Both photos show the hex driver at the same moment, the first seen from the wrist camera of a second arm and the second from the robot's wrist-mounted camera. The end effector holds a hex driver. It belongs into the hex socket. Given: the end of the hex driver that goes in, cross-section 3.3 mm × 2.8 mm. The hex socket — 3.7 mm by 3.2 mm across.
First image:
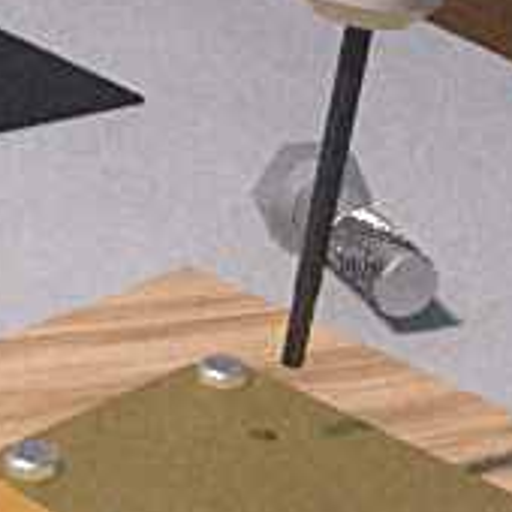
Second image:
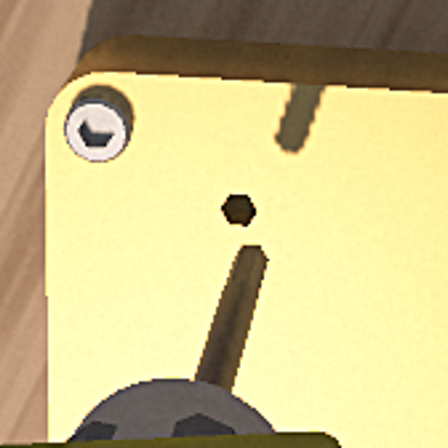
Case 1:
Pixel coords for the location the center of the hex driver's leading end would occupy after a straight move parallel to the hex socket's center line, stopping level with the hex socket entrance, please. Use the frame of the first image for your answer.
[281, 443]
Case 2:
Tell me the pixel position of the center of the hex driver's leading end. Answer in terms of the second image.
[251, 258]
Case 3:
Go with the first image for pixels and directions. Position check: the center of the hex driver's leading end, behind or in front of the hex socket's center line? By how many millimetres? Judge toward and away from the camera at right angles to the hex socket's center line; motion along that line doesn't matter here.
1.5 mm in front
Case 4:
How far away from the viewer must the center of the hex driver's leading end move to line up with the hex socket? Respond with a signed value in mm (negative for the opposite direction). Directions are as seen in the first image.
1.5
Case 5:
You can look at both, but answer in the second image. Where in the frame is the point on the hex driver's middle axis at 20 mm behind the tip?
[226, 342]
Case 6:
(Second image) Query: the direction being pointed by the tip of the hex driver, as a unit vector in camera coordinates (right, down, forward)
[0.20, -0.14, 0.97]
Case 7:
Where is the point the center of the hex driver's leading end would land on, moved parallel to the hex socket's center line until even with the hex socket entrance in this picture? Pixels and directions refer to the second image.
[267, 210]
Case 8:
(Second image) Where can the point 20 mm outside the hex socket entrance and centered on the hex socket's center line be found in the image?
[207, 296]
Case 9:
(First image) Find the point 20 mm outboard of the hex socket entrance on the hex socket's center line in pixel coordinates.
[281, 295]
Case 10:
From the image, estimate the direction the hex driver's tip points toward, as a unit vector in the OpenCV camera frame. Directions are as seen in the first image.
[-0.13, 0.88, 0.45]
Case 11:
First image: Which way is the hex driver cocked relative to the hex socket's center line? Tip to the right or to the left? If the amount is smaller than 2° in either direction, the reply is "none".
left
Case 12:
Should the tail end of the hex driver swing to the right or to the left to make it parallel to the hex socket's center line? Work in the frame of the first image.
left
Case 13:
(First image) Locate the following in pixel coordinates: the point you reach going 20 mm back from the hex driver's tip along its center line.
[321, 216]
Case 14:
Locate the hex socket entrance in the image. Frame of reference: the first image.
[264, 435]
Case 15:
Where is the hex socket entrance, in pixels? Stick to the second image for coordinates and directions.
[238, 210]
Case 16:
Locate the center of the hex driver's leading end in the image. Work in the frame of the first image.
[291, 364]
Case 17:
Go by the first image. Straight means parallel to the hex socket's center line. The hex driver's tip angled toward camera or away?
toward
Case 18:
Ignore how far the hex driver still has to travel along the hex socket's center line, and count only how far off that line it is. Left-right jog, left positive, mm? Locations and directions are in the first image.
2.3 mm
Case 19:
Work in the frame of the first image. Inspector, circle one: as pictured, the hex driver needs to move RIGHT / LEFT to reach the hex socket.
Left
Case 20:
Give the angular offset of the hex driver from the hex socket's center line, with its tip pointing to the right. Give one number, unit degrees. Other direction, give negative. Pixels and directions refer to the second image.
-0.4
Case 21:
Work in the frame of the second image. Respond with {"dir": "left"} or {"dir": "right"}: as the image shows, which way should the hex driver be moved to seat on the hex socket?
{"dir": "left"}
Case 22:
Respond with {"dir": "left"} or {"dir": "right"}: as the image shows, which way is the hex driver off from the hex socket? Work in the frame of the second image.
{"dir": "right"}
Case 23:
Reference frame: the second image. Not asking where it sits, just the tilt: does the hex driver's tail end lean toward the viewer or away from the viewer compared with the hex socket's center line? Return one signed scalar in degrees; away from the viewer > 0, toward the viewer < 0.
-3.9
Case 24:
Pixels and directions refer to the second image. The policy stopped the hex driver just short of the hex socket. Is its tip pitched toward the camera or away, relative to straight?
Its tip is pitched away from the camera.
